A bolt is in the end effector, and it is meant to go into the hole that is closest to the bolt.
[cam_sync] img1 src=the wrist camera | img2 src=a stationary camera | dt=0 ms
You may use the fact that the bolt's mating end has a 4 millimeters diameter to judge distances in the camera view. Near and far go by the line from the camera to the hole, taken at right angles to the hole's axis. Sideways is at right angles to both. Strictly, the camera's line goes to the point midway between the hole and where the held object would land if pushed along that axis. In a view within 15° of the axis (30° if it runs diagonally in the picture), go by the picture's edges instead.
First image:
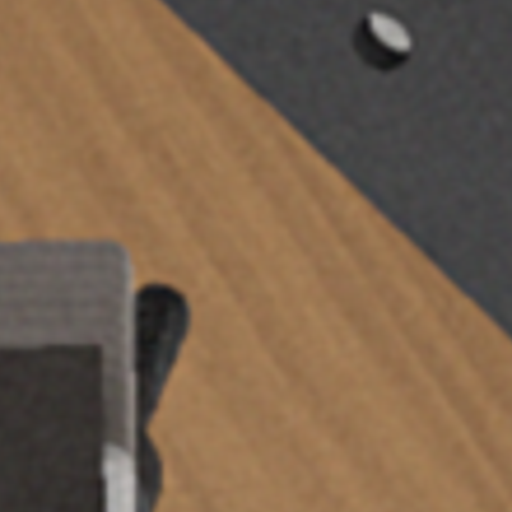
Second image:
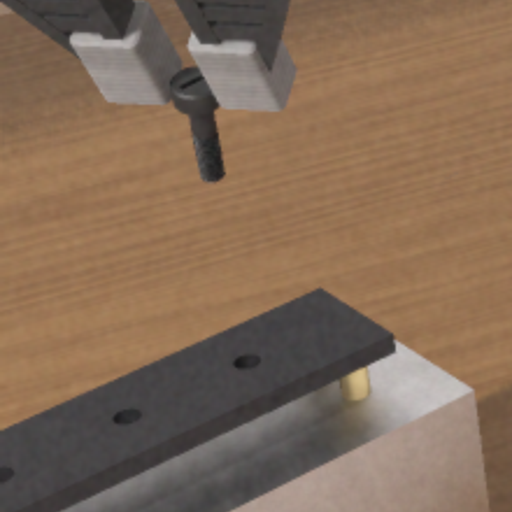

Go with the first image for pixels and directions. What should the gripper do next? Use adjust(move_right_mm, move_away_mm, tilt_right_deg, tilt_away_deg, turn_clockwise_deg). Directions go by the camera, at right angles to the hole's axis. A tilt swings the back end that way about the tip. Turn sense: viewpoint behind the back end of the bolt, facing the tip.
adjust(-0.4, 0.2, -9, 14, 0)
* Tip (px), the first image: x=160, y=311
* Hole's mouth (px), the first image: x=380, y=43
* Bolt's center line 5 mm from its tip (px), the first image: x=141, y=353
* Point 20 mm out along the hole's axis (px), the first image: x=266, y=176
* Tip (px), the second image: x=212, y=174
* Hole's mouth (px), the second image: x=247, y=361
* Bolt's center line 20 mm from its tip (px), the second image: x=195, y=83
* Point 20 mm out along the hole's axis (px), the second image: x=229, y=259
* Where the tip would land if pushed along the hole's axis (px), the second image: x=245, y=363
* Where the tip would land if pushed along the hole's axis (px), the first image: x=386, y=45
